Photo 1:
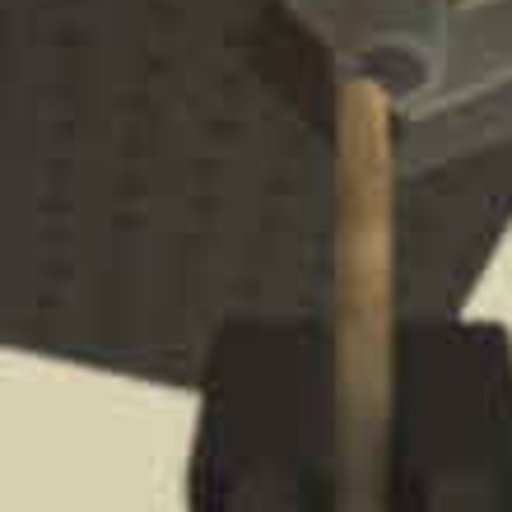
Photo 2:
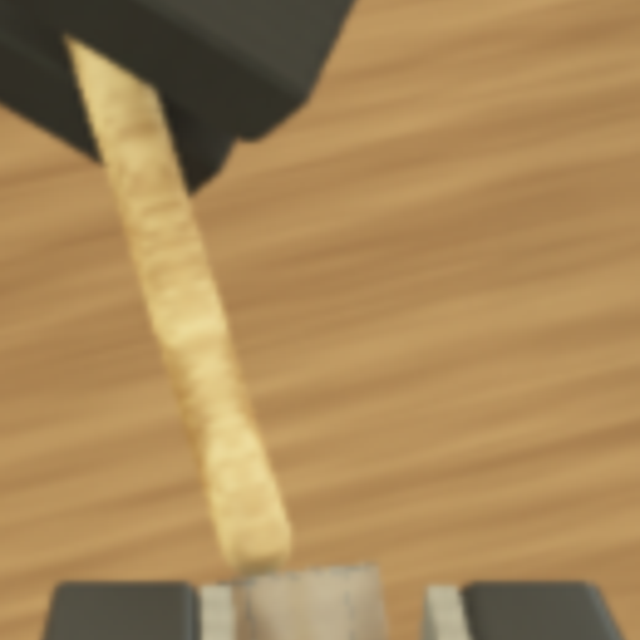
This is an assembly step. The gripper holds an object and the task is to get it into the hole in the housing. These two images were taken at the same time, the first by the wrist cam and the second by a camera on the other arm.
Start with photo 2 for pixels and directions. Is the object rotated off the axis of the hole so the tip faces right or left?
Right

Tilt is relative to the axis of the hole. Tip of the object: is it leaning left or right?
Right.

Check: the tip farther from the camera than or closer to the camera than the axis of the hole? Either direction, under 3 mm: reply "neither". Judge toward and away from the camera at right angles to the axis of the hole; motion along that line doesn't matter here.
neither

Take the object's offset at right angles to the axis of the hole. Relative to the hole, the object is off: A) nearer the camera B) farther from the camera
B

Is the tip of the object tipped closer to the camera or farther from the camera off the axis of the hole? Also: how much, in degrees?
Farther, 4.0°

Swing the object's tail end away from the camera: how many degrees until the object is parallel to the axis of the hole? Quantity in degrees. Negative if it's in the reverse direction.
+4.0
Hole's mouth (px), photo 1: (390, 73)
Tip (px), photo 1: (362, 82)
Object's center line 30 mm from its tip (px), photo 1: (362, 404)
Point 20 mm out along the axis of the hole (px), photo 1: (394, 258)
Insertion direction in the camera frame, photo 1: [-0.01, -0.83, 0.55]
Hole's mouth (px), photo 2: (295, 574)
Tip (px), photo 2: (266, 575)
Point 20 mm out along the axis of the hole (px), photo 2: (254, 248)
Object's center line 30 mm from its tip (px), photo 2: (124, 111)
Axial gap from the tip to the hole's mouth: 0.2 mm
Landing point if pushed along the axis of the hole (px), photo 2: (266, 579)
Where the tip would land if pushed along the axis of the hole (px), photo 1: (362, 80)

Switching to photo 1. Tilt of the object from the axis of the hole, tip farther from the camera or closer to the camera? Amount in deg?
Closer, 10.8°

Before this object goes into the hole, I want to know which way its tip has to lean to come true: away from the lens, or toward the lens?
Away from the lens
